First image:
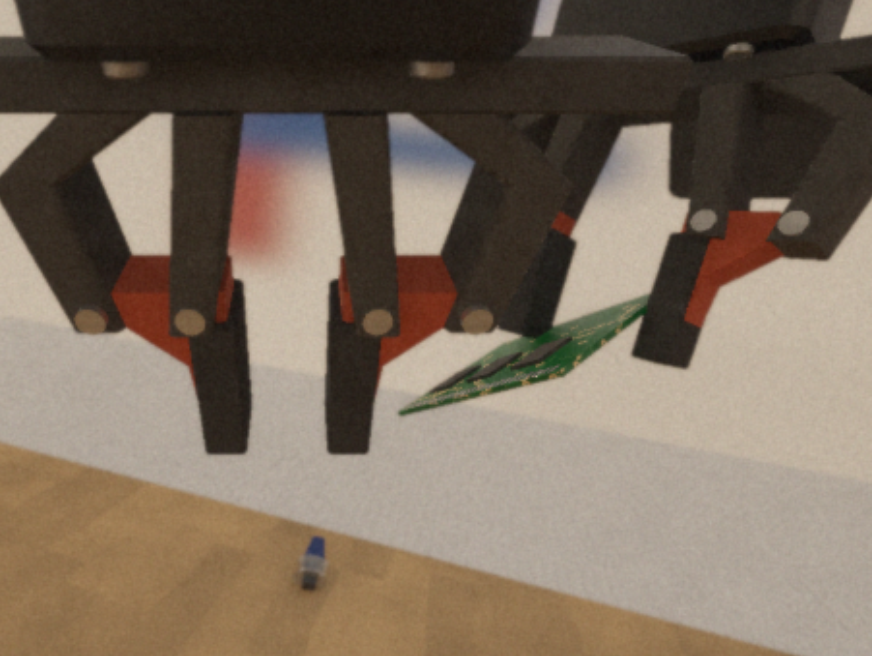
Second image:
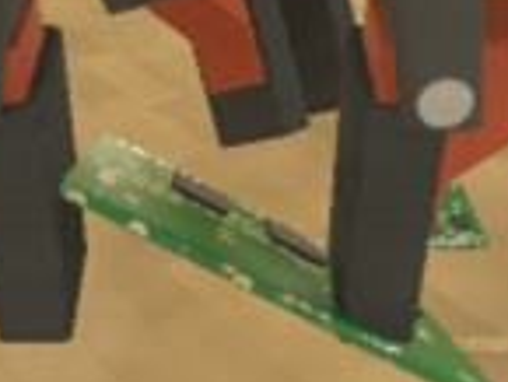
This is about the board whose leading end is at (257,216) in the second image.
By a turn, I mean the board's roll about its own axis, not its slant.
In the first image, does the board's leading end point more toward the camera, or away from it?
Toward

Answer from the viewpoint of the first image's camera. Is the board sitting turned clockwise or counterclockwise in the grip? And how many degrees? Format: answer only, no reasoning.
Counterclockwise, 27.9 deg

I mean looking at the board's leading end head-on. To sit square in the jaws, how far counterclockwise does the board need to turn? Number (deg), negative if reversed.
-27.9
